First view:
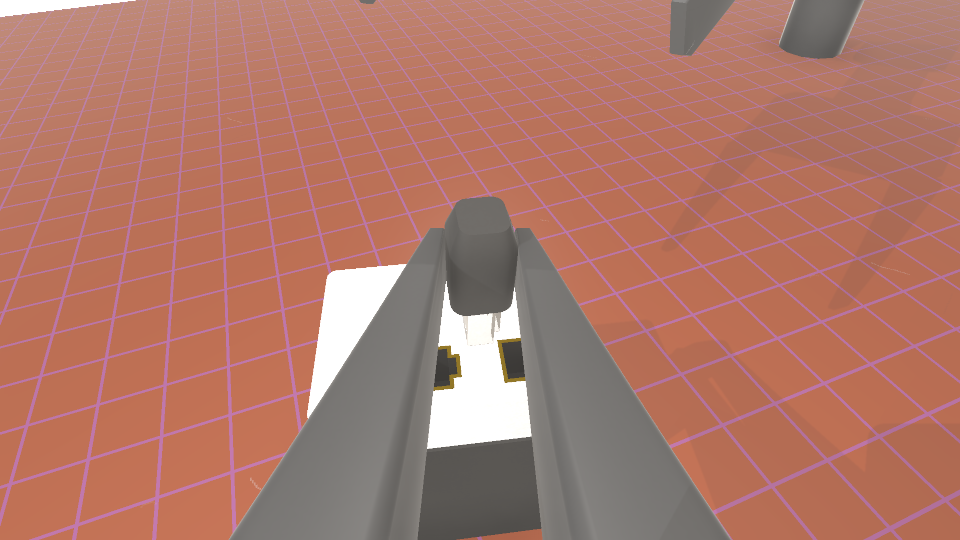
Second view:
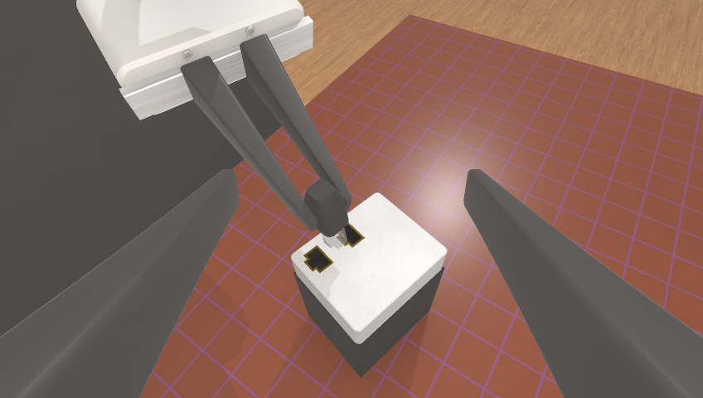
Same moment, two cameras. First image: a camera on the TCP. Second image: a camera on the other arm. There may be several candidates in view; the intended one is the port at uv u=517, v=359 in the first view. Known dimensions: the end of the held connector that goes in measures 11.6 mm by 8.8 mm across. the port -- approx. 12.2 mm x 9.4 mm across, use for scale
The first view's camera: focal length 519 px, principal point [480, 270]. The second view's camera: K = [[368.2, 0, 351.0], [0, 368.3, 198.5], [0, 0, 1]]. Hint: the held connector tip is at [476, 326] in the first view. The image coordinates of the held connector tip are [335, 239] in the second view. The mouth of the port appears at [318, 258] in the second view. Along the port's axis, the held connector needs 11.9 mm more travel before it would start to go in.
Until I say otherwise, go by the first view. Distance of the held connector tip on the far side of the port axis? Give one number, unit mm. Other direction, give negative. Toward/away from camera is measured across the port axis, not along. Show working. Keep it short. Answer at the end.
The first view: tip at [476, 326], port at [517, 359]
The second view: tip at [335, 239], port at [318, 258]
Let g be the gap along the axis, d the offset away from the first view's camera, and s the offset to the right in the first view
s ≈ -10.9 mm
In the first view it looks 7.7 mm out along the axis: 0.6 g + 0.8 d + 0.05 s = 7.7
In the second view it looks 7.8 mm out along the axis: 0.49 g - 0.83 d - 0.28 s = 7.8
Solving: g = 12.0 mm, d = 1.3 mm
Final answer: 1.3
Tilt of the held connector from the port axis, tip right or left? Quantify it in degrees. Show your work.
Tip at [476, 326]
30 mm back along its center line: [480, 245]
If it were straight, that would be at [473, 237]
The difference has a component of 8.0 px right
At about 4.57 px/mm, that's 8.0 / 4.57 = 1.8 mm
Its upper end leans asin(1.8 / 30) = 3° that way, so its tip points left
Final answer: left, 3 degrees
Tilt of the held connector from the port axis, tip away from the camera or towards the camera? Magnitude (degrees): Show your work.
If it were straight, the held connector would be seen about 40° from end-on
It's seen about 36° from end-on
Its upper end leans 40 - 36 = 4° towards the camera, so its tip points away from the camera
Final answer: away, 4 degrees
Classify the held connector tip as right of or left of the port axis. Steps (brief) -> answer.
Tip at [476, 326], port at [517, 359]
Gap along the axis ≈ 11.9 mm
Pushed straight in, it lands at [477, 354]
Its miss has a component of 39.8 px left
Scale that way ≈ 3.65 px/mm
Offset = 39.8 / 3.65 = 10.9 mm
Final answer: left
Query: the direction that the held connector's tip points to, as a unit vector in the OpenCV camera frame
[-0.03, 0.67, 0.74]
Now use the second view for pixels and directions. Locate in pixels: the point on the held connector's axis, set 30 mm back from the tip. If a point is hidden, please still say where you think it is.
[324, 202]
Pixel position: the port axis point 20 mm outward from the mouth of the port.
[314, 239]
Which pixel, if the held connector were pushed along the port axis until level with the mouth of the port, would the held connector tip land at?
[337, 250]
